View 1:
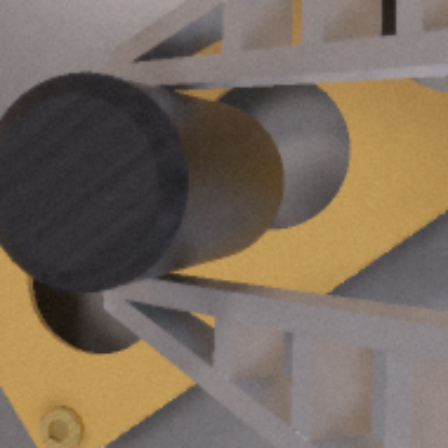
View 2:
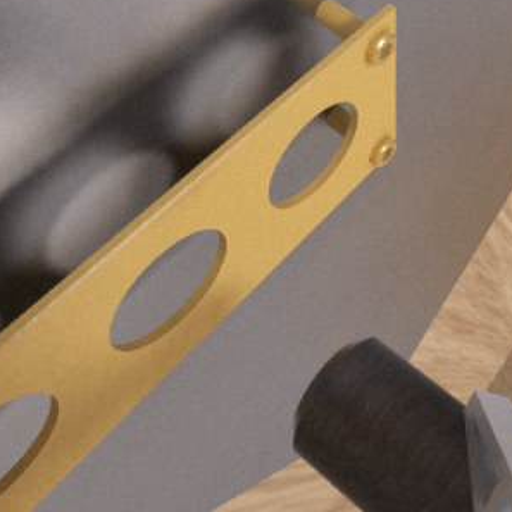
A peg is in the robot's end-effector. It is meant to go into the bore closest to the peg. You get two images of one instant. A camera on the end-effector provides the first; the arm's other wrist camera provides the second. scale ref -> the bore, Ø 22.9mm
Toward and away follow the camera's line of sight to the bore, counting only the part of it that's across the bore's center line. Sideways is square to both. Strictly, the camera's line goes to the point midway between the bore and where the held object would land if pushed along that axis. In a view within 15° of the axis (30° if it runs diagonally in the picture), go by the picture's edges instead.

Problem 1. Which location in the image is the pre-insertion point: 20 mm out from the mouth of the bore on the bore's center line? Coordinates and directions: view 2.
(258,369)

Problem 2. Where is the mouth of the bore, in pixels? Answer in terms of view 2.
(171,289)

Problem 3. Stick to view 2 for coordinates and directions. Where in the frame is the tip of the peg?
(328,386)

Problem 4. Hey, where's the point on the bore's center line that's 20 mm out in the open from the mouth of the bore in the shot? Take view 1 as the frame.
(236,137)

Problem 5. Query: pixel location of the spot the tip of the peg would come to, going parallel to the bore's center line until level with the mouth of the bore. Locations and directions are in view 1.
(268,193)

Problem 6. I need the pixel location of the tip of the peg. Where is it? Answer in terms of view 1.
(210,180)

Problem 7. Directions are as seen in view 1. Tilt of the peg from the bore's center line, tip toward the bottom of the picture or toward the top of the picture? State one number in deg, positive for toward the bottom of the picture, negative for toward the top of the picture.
-4

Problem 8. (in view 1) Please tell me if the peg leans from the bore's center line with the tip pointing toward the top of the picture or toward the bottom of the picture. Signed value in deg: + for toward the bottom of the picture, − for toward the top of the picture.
-4

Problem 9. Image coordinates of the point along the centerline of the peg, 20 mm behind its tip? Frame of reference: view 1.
(163,181)

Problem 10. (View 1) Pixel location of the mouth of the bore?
(270,150)

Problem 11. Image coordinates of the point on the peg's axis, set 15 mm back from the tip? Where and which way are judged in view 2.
(408,451)

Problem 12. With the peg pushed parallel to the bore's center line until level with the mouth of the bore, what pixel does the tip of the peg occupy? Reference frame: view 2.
(185,258)

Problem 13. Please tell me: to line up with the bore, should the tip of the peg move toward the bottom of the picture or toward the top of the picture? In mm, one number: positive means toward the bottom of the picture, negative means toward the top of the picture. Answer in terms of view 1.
-6.2

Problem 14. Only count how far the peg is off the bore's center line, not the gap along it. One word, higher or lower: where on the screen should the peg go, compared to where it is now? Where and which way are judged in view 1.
higher

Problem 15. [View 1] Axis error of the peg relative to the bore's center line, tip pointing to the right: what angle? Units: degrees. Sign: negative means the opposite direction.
-1

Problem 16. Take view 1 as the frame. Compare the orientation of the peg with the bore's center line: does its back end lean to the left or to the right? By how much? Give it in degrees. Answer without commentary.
1° right

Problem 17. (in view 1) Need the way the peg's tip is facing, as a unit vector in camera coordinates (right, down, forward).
[0.32, 0.01, 0.95]

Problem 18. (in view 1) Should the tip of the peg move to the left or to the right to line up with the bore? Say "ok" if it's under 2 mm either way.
ok

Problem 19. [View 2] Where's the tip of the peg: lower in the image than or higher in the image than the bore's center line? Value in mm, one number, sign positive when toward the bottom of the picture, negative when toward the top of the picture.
-4.7

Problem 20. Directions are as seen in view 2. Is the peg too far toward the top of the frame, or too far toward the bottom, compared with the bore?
Too far toward the top
